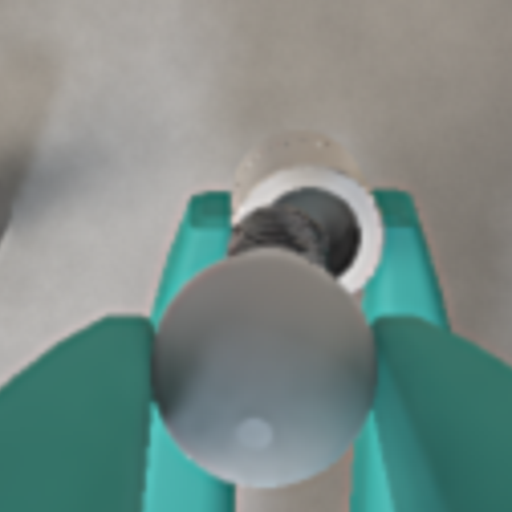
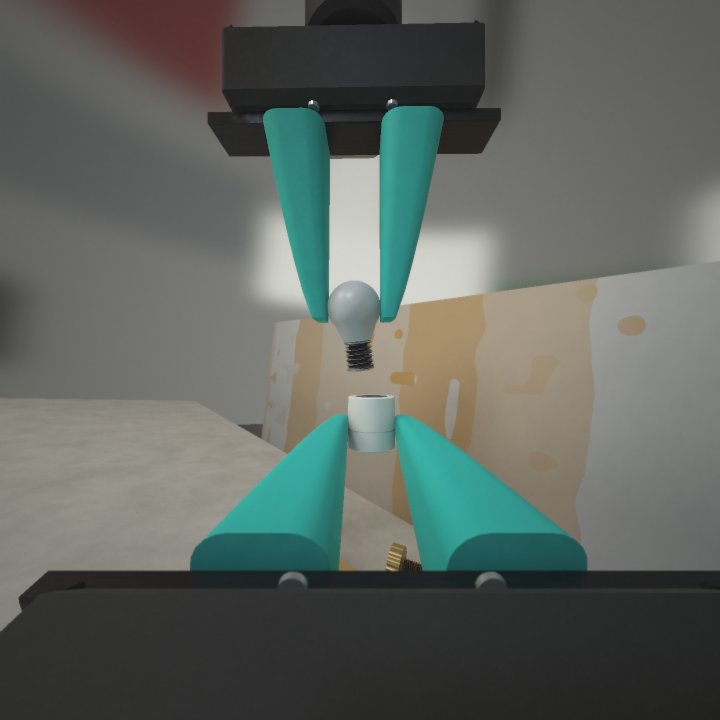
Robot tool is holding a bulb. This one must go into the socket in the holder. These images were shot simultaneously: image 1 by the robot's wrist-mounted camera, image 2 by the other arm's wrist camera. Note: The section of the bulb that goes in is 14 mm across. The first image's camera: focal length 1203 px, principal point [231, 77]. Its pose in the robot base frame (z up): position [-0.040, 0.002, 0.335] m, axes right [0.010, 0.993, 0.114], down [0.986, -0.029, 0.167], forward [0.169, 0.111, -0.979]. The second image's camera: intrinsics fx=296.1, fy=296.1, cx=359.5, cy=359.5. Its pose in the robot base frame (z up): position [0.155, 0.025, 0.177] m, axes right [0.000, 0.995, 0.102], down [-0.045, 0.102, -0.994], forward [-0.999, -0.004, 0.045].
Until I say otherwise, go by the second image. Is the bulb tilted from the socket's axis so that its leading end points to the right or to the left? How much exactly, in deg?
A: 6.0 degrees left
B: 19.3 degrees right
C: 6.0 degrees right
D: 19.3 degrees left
C
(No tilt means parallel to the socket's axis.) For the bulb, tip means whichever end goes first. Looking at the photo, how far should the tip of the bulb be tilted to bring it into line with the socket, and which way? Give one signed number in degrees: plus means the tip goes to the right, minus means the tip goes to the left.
-6.0°
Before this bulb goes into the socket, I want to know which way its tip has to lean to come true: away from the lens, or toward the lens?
Toward the lens
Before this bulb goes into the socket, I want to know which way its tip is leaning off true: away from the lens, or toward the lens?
Away from the lens
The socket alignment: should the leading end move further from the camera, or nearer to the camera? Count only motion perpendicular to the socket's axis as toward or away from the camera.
nearer
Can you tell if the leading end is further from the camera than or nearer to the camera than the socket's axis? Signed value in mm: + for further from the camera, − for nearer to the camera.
+2.6
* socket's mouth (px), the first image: [308, 238]
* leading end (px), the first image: [278, 248]
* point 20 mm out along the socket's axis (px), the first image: [320, 284]
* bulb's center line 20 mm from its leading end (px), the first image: [269, 322]
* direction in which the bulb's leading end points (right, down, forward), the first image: [0.09, -0.31, 0.95]
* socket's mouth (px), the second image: [371, 396]
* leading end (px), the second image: [360, 369]
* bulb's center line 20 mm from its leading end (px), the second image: [356, 328]
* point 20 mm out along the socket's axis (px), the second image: [371, 354]
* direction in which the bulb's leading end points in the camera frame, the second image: [0.11, 0.99, 0.10]
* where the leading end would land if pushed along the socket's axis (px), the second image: [360, 395]
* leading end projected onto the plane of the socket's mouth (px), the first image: [274, 221]
